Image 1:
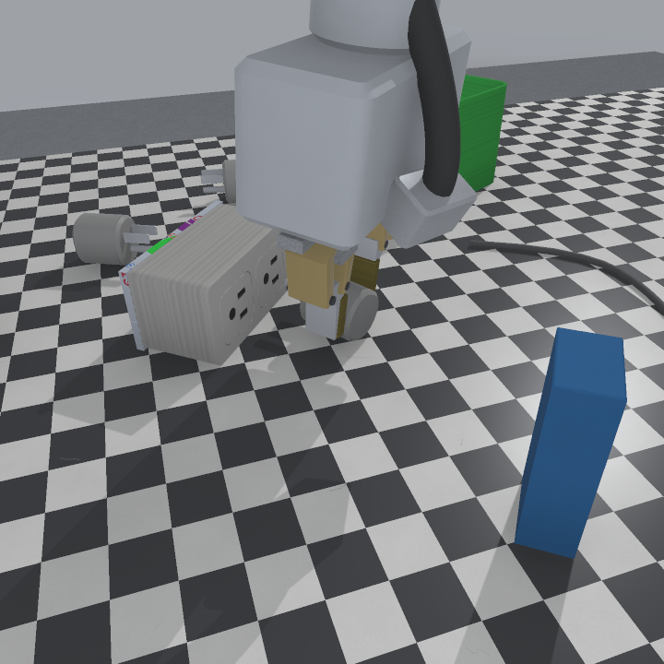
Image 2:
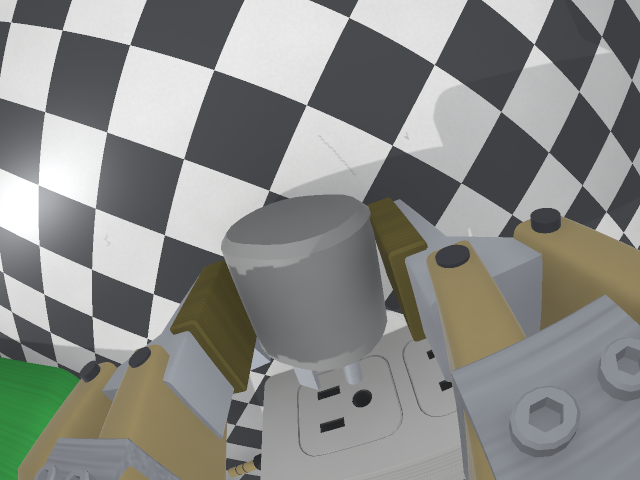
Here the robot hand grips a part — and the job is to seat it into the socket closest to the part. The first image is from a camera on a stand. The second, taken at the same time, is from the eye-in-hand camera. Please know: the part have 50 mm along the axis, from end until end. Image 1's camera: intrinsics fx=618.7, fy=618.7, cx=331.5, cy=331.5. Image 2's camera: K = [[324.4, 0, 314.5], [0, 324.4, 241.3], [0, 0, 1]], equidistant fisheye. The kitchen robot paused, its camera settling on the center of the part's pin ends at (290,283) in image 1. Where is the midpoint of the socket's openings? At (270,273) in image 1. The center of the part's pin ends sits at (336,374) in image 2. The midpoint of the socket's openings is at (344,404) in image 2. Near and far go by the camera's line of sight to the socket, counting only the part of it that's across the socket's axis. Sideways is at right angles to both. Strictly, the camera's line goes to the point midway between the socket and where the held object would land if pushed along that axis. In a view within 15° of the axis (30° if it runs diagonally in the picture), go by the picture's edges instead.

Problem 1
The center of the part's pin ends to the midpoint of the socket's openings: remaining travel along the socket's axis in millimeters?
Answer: 14 mm
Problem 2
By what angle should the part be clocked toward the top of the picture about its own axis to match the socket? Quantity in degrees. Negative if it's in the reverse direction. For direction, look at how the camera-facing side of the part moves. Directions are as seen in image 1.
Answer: -31.7
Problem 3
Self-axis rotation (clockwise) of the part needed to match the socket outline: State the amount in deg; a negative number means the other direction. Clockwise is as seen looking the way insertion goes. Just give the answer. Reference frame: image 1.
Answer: -31.7
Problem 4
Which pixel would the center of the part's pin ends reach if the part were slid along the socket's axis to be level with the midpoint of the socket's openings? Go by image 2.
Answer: (353,396)
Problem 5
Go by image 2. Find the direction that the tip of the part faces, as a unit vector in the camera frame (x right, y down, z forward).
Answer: [0.23, 0.88, 0.41]
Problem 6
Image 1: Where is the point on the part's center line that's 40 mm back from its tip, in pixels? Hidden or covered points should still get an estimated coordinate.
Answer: (349,310)
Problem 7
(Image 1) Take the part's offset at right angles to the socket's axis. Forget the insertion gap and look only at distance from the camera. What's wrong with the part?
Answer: Too close to the camera.
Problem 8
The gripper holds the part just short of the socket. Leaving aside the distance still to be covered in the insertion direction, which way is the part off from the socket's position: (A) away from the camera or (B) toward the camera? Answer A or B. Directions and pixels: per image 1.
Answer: B
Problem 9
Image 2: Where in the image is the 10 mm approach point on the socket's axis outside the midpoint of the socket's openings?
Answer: (332,389)
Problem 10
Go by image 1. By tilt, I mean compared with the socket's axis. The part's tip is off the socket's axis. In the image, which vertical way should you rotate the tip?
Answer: Down
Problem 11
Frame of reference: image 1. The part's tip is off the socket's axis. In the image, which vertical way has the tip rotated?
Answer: Up
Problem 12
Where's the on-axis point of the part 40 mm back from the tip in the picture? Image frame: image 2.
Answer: (302,256)
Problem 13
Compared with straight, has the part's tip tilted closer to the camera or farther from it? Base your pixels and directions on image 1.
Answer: Farther from the camera.
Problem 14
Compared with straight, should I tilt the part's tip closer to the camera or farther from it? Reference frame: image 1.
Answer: Closer to the camera.
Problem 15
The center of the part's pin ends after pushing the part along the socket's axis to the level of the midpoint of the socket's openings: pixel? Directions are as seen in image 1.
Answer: (268,279)
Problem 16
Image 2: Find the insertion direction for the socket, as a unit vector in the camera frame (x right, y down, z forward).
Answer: [0.44, 0.77, 0.47]
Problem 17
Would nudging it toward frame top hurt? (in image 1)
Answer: No
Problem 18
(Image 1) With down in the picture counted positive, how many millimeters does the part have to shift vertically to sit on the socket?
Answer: -3 mm
